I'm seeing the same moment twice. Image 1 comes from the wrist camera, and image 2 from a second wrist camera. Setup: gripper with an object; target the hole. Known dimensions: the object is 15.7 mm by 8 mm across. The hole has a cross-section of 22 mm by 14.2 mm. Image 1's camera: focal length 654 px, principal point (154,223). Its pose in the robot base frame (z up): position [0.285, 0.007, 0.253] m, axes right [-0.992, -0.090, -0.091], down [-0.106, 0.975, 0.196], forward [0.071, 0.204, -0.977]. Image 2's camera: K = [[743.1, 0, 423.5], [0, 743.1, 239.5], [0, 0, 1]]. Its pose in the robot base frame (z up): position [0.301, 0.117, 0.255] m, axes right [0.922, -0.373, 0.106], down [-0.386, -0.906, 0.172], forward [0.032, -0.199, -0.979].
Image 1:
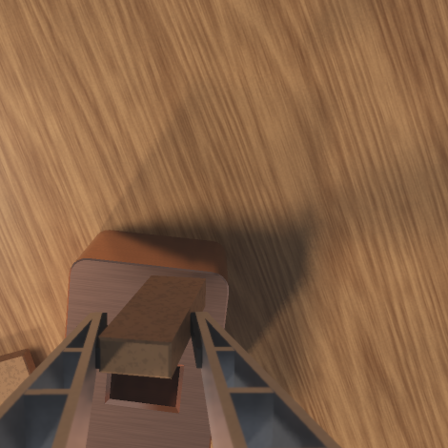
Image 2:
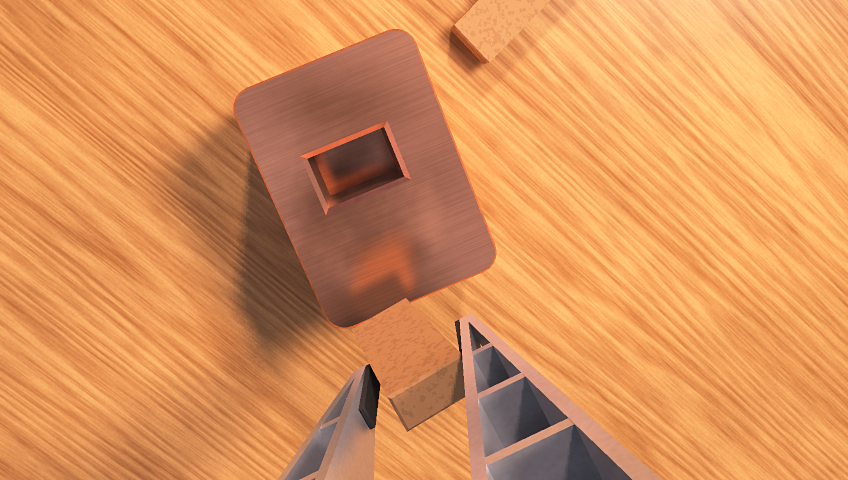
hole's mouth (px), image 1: (143,384)
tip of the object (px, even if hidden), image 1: (178,289)
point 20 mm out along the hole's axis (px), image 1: (136,414)
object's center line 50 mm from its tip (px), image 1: (136,354)
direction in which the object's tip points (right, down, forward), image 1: [0.21, -0.18, 0.96]
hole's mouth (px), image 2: (356,168)
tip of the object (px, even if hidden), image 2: (385,326)
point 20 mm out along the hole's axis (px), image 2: (357,174)
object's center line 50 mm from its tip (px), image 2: (431,389)
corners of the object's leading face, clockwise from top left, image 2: (353,329), (404,300), (416,323), (366,352)
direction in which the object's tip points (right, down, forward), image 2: [-0.22, -0.12, 0.97]
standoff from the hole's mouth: 17 mm
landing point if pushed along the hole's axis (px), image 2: (382,309)
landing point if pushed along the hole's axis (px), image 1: (181,274)

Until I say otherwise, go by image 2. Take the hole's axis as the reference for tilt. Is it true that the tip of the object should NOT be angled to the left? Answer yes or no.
yes

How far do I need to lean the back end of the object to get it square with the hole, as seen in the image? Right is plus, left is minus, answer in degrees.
-7°

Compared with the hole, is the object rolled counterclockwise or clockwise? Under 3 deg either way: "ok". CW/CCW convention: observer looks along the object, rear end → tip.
counterclockwise

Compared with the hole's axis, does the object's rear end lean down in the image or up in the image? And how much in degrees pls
up, 3 deg

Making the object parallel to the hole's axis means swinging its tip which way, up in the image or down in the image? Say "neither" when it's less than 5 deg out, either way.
neither

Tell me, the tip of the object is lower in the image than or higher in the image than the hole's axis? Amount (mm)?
lower, 39 mm
